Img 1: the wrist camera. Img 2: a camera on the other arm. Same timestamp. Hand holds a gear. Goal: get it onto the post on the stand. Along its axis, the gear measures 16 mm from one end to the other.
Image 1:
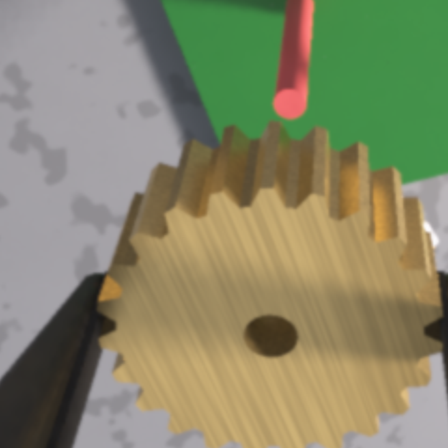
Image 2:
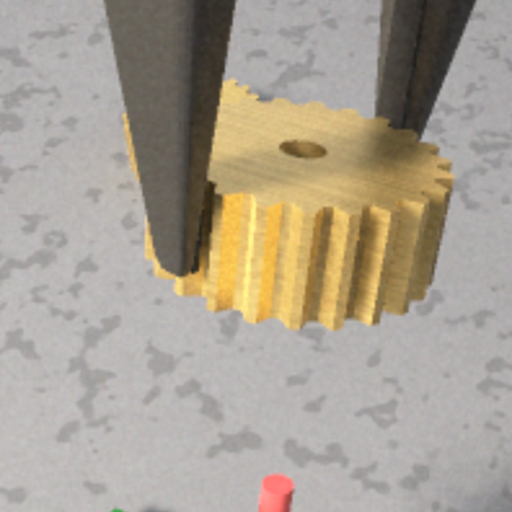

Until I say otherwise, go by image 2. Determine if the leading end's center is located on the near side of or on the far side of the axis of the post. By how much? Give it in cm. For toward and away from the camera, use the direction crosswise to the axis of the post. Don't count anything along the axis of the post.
0.19 cm to the far side
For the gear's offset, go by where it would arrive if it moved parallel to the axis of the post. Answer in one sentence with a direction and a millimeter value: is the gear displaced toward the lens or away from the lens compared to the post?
It is displaced 1.9 mm away from the lens.
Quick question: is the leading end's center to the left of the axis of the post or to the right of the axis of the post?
left
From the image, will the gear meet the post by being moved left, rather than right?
No
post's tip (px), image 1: [289, 104]
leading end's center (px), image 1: [277, 260]
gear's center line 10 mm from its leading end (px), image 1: [273, 305]
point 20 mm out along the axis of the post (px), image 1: [284, 163]
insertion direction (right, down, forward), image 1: [0.00, -0.55, 0.83]
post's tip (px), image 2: [278, 484]
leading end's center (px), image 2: [290, 256]
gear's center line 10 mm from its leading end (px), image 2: [297, 191]
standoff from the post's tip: 4.09 cm
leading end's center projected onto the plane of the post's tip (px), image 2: [263, 475]
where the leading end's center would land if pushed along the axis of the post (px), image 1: [290, 121]
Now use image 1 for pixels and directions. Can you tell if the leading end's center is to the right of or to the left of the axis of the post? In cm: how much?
0.04 cm right
